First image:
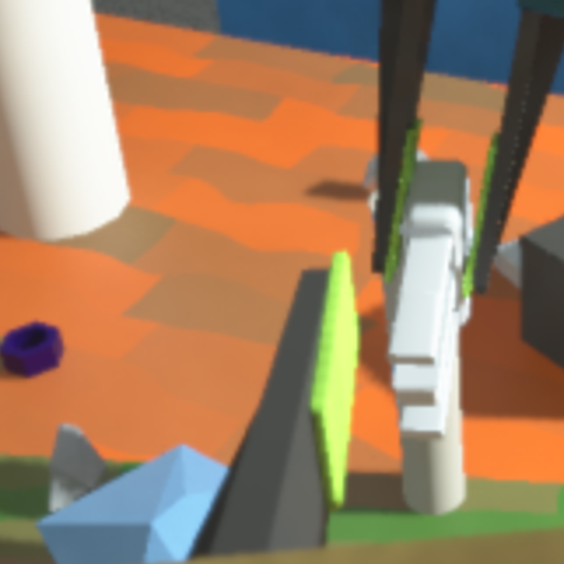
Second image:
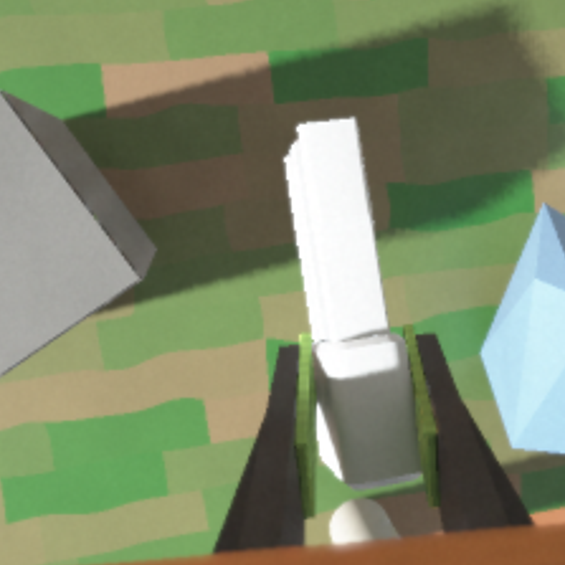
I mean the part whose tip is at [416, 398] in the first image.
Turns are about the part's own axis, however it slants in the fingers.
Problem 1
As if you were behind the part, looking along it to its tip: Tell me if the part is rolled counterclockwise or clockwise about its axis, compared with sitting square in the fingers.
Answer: clockwise

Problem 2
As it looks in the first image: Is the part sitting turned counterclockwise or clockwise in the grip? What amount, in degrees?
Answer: counterclockwise, 10 deg

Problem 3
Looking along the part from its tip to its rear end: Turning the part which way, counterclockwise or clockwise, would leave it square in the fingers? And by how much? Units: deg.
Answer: clockwise, 10 deg
